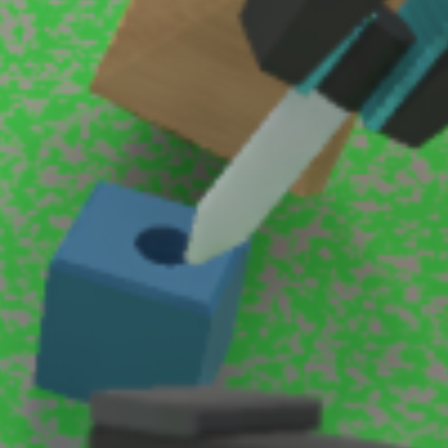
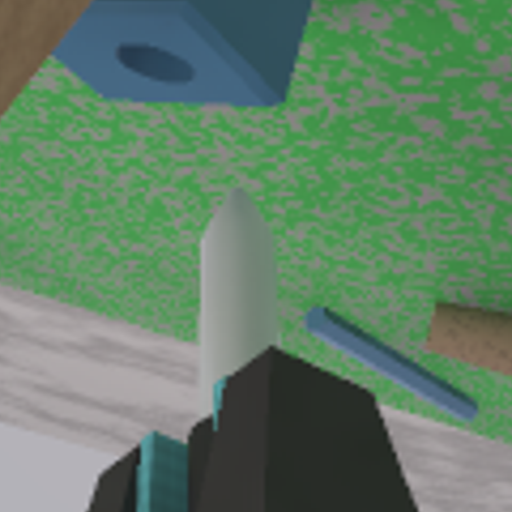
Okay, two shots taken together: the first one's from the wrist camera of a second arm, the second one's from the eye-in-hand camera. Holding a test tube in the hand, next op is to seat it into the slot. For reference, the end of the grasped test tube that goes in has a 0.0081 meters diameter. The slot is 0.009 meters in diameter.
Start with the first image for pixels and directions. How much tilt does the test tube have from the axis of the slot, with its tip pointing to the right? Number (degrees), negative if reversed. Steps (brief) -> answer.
Tip at x=191, y=260
30 mm back along its center line: x=322, y=98
If it were straight, that would be at x=221, y=80
The difference has a component of 103.7 px to the right
At about 7.68 px/mm, that's 103.7 / 7.68 = 13.5 mm
Its tail end leans asin(13.5 / 30) = 27° that way, so its tip points to the left
=> -27
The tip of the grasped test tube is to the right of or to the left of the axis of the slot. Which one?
Right
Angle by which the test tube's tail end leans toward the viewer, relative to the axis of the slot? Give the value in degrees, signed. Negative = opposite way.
-11
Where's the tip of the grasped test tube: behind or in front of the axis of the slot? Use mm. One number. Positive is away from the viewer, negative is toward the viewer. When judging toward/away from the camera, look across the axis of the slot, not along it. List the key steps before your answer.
The first image: tip at x=191, y=260, slot at x=165, y=245
The second image: tip at x=237, y=193, slot at x=154, y=64
Let g be the gap along the axis, d the offset away from the first image's camera, and s the offset to the right in the first image
s ≈ 3.9 mm
In the first image it looks -1.4 mm out along the axis: 0.78 g + 0.62 d - 0.01 s = -1.4
In the second image it looks 10.8 mm out along the axis: 0.93 g - 0.24 d - 0.28 s = 10.8
Solving: g = 9.2 mm, d = -13.8 mm
=> -13.8
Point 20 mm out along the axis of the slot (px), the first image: x=183, y=134
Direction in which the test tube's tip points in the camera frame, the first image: [-0.50, 0.70, 0.51]
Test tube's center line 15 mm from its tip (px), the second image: x=238, y=299
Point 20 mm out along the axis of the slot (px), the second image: x=101, y=235
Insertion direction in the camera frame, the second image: [0.26, -0.93, 0.25]
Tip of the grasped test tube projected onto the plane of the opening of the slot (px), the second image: x=259, y=118
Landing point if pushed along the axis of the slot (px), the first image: x=182, y=311
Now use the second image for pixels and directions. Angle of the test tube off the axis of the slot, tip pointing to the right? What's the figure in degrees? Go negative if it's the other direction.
-10
